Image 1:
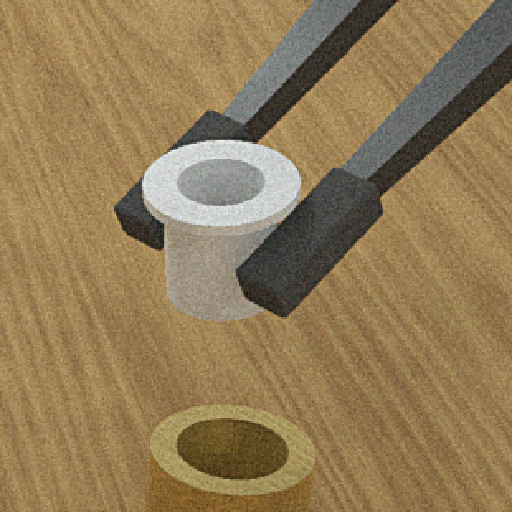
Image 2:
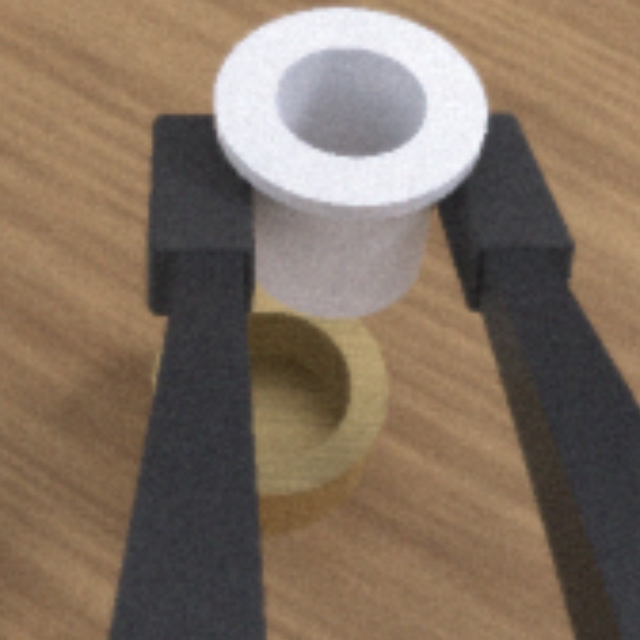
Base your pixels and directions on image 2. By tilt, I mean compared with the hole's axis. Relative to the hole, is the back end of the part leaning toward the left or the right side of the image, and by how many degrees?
Toward the left side, 4 degrees
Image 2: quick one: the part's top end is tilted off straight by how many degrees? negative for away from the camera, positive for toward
-8°
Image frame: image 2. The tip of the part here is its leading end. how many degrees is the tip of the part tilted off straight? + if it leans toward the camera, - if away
+8°
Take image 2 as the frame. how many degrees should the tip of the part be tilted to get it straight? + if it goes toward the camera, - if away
-8°
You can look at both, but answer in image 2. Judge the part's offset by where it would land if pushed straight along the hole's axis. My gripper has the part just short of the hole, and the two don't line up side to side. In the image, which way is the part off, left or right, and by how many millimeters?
Right, 3.3 mm
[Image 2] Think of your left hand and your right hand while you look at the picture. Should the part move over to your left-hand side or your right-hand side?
It should move over to the left-hand side.
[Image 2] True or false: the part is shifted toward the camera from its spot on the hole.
False
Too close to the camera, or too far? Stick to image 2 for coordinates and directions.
Too far.
